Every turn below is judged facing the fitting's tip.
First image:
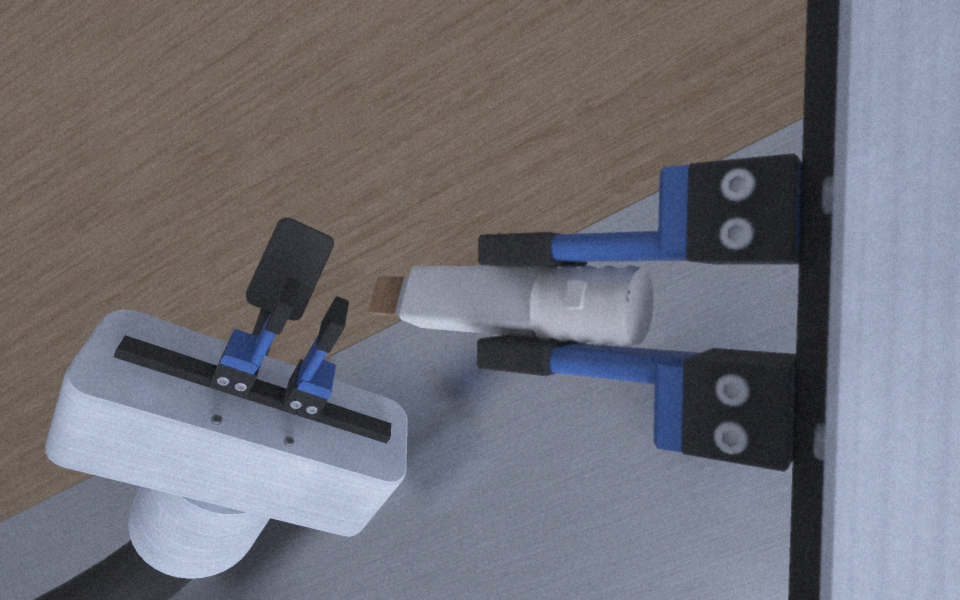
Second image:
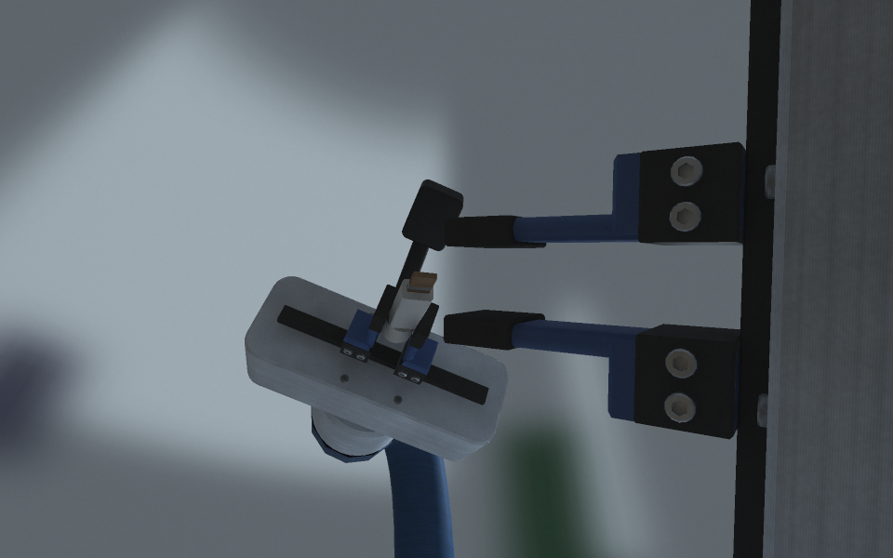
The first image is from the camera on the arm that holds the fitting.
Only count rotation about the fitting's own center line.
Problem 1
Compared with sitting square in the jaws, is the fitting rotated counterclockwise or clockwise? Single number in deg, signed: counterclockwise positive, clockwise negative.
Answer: 19
